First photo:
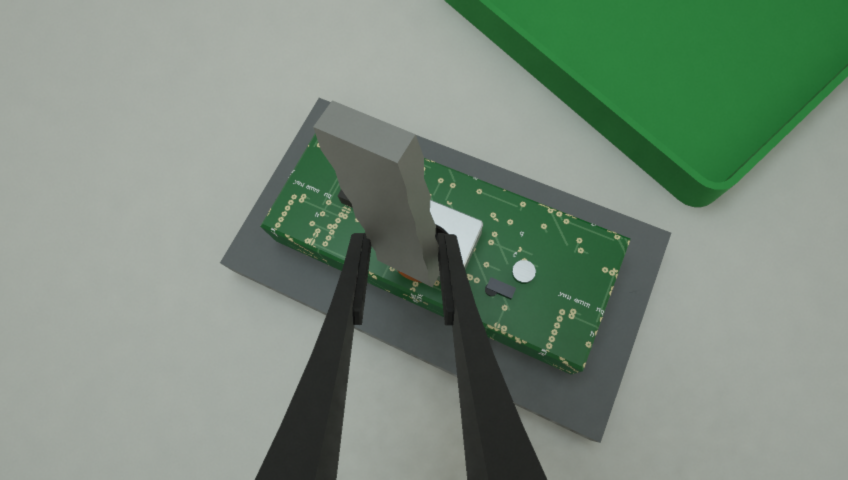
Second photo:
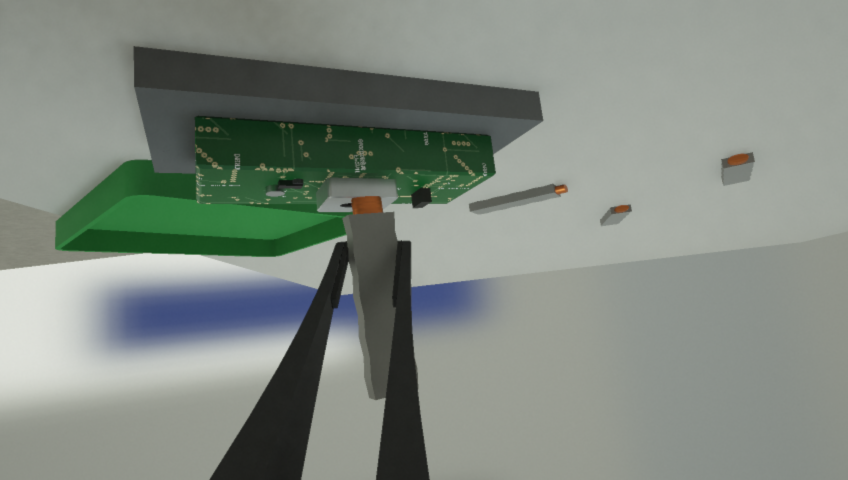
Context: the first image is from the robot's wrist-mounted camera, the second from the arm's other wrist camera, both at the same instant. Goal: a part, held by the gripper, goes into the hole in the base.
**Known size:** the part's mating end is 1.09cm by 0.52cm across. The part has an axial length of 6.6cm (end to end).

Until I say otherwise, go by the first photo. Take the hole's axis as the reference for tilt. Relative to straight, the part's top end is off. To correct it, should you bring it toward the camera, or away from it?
toward
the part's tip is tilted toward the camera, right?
yes
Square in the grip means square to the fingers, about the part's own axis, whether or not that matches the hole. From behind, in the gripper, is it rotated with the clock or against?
with
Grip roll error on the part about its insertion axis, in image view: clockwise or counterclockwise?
clockwise
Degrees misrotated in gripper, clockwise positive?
+29°
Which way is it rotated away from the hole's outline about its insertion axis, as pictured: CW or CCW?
CW
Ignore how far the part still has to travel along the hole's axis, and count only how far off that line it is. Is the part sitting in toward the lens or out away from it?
in
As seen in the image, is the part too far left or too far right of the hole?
Too far left
